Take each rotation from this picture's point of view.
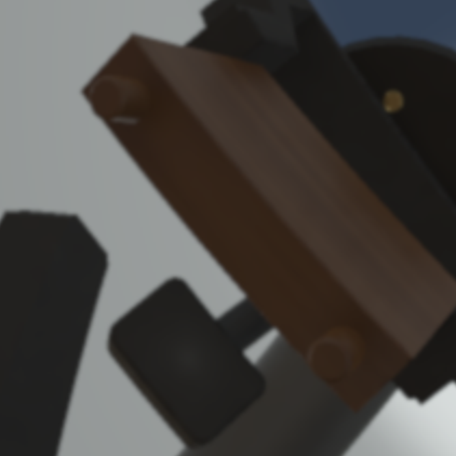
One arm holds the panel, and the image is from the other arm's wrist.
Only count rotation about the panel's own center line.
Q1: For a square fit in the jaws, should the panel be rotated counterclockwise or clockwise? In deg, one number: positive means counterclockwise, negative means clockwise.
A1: -6.5
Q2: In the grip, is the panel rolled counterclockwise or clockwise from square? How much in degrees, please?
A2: 6.5° counterclockwise
